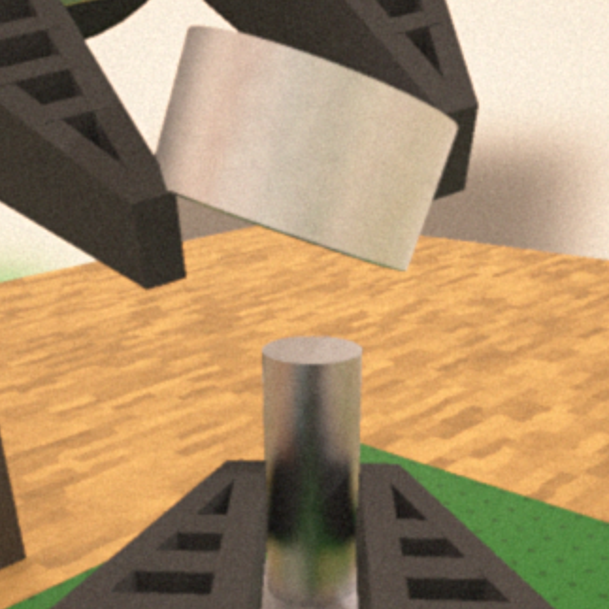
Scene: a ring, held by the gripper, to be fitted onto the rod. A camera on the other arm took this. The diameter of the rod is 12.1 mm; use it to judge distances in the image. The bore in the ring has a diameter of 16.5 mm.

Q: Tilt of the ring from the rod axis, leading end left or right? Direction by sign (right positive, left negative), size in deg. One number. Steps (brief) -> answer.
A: Leading end at [279, 227]
10 mm back along its center line: [306, 140]
If it were straight, that would be at [278, 135]
The difference has a component of 28.1 px right
At about 8.86 px/mm, that's 28.1 / 8.86 = 3.2 mm
Its tail end leans asin(3.2 / 10) = 19° that way, so its leading end points left
Answer: -19
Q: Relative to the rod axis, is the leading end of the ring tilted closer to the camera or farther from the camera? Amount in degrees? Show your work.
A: If it were straight, the ring would be seen about 81° from end-on
It's seen about 88° from end-on
Its tail end leans 88 - 81 = 7° farther from the camera, so its leading end points closer to the camera
Answer: Closer, 7 deg
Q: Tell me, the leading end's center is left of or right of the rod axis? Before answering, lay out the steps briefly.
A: Leading end at [279, 227], rod at [312, 349]
Gap along the axis ≈ 13.5 mm
Pushed straight on, it lands at [280, 341]
Its miss has a component of 31.2 px left
Scale that way ≈ 8.21 px/mm
Offset = 31.2 / 8.21 = 3.8 mm
Answer: Left
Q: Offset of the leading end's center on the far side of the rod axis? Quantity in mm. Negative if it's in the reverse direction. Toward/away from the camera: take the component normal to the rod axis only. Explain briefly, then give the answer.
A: Leading end at [279, 227], rod at [312, 349]
Gap along the axis ≈ 13.5 mm
Pushed straight on, it lands at [280, 341]
Its miss has a component of 7.9 px farther from the camera
Scale that way ≈ 2.24 px/mm
Offset = 7.9 / 2.24 = 3.5 mm
Answer: 3.5
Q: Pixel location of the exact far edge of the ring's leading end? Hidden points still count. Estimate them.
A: [277, 222]
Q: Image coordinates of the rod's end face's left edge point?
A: [261, 349]
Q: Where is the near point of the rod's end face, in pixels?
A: [313, 363]
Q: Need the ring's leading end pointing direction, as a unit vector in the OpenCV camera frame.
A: [-0.32, 0.90, 0.30]
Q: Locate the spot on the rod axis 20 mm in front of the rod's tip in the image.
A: [312, 172]
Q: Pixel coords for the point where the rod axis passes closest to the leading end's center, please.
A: [312, 232]
